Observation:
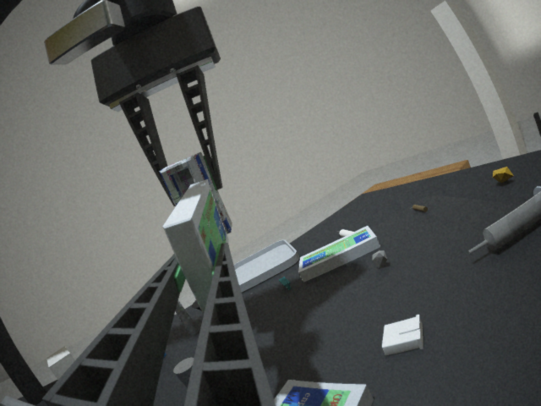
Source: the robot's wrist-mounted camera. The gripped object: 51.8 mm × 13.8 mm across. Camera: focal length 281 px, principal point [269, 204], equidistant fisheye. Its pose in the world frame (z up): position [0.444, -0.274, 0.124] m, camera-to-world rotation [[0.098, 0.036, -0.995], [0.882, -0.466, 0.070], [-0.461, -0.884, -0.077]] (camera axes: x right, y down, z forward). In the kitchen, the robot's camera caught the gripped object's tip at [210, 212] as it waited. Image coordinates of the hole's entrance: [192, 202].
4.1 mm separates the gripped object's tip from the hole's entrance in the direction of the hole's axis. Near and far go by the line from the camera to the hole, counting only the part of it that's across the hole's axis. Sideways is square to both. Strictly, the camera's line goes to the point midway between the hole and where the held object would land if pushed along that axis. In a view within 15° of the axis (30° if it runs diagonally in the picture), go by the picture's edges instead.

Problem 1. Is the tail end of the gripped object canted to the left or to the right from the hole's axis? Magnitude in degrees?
Right, 2°

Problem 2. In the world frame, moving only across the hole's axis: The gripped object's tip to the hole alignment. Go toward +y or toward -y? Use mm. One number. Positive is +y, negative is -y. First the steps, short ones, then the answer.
Move to the right ≈ -16.2 mm, along [-0.11, 0.58, -0.81]
Move away from the viewer ≈ 0.6 mm, along [-0.24, -0.81, -0.54]
y: -16.2 × 0.58 + 0.6 × -0.81 = -9.9 mm
=> -9.9

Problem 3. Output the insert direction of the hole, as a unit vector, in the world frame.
[-0.96, 0.14, 0.22]

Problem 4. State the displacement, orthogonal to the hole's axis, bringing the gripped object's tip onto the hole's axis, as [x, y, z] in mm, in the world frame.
[1.6, -9.8, 12.8]

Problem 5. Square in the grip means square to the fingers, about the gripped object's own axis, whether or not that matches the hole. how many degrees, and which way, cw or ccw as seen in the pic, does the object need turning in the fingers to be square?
10° cw

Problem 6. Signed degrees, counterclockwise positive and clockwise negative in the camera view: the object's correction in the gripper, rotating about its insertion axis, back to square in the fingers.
-10°

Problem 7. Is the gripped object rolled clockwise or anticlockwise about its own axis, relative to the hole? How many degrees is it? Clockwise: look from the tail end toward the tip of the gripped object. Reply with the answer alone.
Clockwise, 5°

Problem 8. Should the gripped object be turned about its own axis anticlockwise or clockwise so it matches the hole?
Anticlockwise

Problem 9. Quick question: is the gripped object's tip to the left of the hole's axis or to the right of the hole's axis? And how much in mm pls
Right, 16.2 mm

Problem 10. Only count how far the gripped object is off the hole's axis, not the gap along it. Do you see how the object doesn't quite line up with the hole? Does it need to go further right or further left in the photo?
It needs to go further left.

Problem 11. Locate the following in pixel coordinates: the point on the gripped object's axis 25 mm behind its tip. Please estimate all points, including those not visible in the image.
[207, 222]

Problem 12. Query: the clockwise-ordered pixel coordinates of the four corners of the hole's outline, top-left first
[169, 175], [187, 167], [215, 228], [197, 235]

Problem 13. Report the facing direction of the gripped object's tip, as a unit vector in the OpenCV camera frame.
[-0.14, -0.25, 0.96]

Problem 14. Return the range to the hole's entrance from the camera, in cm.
22.8 cm

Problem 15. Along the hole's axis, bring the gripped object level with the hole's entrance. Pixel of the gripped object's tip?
[210, 211]
